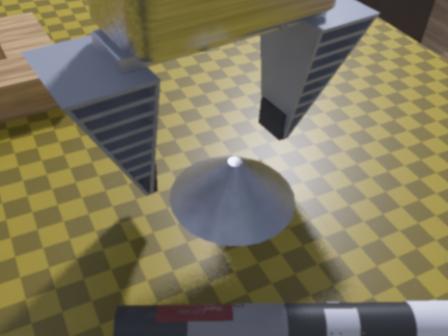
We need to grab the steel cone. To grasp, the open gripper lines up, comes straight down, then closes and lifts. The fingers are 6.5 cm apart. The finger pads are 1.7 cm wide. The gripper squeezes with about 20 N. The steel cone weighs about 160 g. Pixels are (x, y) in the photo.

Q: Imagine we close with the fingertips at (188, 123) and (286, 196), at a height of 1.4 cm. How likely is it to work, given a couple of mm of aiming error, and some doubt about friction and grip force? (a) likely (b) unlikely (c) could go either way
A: b
